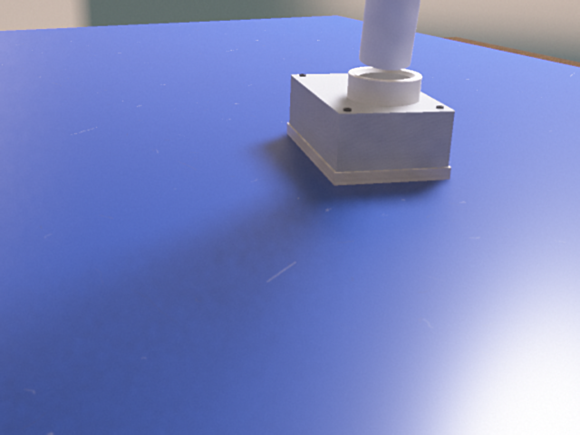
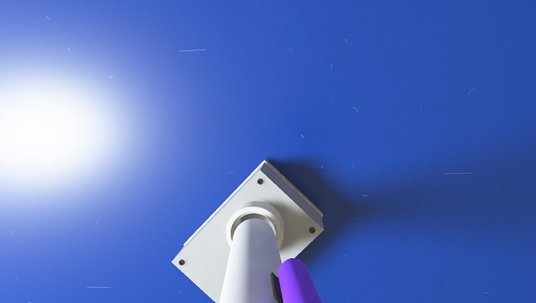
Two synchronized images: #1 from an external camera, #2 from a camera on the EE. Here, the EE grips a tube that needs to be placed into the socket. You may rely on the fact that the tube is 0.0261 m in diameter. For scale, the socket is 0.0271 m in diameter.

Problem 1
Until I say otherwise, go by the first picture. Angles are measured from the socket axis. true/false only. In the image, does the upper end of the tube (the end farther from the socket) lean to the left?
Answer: false

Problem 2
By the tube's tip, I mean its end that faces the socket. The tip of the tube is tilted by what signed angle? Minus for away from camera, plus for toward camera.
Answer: -11°

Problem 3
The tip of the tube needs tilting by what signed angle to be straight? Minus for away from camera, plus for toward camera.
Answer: +11°
